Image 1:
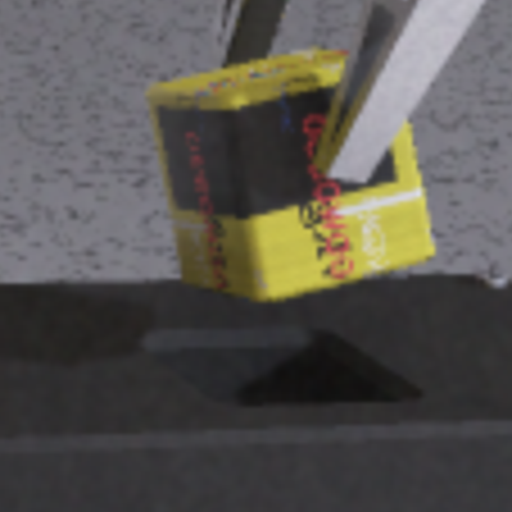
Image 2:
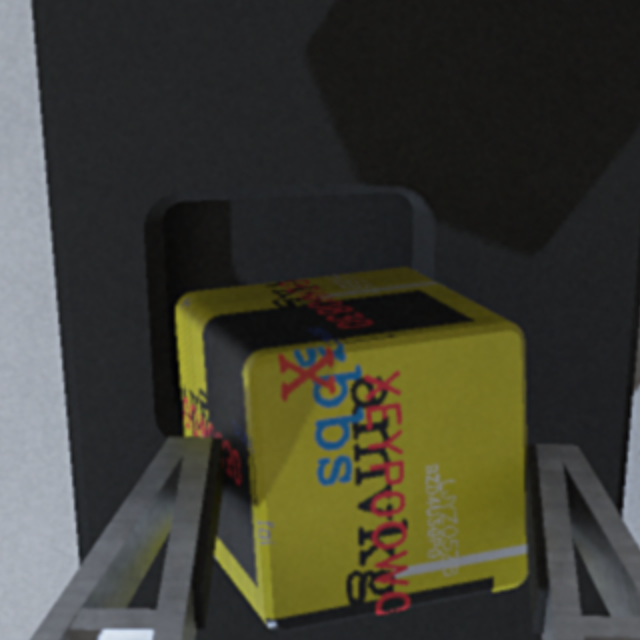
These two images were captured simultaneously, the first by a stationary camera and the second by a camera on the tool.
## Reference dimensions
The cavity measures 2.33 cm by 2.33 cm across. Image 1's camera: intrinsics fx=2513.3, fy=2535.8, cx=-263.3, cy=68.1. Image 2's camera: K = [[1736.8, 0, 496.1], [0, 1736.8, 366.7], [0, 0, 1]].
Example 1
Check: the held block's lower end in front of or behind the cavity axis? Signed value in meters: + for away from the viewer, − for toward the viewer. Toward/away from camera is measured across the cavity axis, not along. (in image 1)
0.0012
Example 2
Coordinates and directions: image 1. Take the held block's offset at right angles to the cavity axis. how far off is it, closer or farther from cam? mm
farther, 1.2 mm
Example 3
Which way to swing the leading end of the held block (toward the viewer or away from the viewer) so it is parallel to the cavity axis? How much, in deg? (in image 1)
4° away
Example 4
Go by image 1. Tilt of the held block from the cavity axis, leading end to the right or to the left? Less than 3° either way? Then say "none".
Right
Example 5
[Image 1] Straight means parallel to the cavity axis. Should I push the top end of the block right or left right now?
Right
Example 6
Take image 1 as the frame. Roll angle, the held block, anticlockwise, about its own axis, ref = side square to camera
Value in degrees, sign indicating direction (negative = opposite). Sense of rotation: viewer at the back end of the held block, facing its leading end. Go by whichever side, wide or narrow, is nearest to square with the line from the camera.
25
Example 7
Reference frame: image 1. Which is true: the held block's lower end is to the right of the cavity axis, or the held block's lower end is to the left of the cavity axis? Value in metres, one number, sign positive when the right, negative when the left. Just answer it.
0.0025
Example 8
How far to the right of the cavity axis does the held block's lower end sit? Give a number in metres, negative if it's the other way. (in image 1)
0.0025
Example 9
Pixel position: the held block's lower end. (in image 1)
(306, 272)
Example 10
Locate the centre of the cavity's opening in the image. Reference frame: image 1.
(274, 364)
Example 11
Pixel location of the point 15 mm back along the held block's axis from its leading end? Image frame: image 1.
(282, 145)
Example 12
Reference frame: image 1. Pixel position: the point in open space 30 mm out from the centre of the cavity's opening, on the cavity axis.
(301, 112)
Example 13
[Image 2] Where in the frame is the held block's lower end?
(305, 399)
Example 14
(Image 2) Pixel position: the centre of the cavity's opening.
(293, 318)
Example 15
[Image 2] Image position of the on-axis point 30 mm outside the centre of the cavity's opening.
(332, 483)
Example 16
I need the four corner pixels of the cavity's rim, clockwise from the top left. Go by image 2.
(162, 209), (417, 199), (412, 416), (174, 432)
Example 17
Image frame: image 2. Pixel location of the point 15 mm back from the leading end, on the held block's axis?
(360, 446)
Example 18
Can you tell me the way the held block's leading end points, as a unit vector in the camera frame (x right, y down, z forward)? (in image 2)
[-0.40, -0.24, 0.88]
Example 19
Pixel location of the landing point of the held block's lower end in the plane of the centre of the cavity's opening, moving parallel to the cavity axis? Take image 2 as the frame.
(292, 344)
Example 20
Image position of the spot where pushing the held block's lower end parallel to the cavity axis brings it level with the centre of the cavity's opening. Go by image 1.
(296, 364)
